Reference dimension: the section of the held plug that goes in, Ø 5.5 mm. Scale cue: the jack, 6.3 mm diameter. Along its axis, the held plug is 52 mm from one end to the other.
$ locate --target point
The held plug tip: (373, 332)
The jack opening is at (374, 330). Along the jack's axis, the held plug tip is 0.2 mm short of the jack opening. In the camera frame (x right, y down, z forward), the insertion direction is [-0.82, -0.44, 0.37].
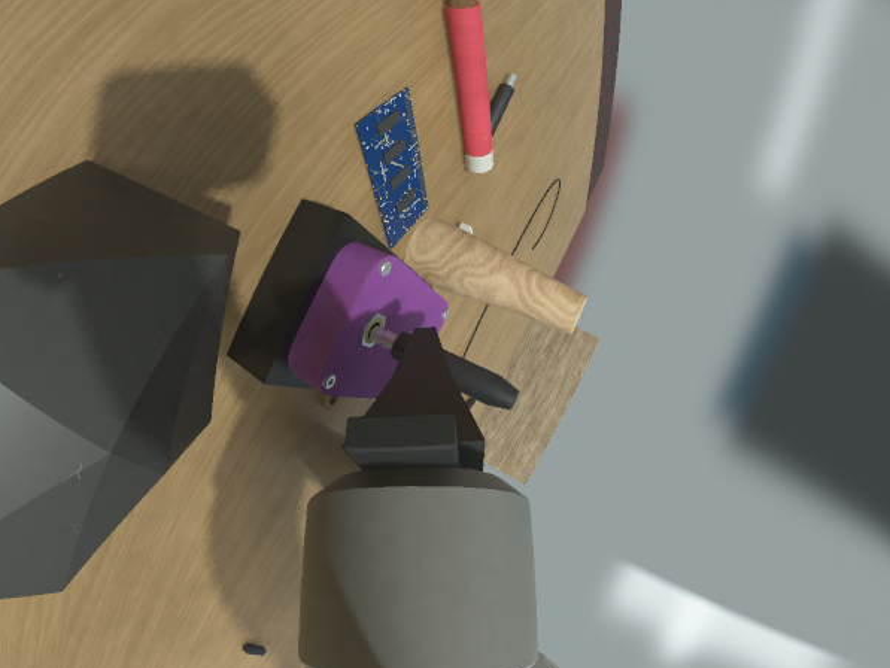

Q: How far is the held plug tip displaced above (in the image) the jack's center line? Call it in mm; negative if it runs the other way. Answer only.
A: -0.7
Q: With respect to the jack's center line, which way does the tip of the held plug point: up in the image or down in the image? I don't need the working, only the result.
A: Down
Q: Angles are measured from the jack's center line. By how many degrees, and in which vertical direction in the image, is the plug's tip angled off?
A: 2° down
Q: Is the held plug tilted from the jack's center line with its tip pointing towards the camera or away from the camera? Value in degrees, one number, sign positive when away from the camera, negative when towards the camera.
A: 2
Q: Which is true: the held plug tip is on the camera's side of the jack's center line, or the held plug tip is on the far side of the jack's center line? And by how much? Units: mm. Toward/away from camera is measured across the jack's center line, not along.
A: Camera's side, 0.6 mm
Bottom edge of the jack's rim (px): (369, 339)
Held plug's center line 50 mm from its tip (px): (509, 397)
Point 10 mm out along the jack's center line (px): (398, 343)
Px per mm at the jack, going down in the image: 3.0
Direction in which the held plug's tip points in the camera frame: [-0.83, -0.40, 0.39]
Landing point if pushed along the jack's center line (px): (372, 332)
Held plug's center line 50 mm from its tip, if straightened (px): (507, 403)
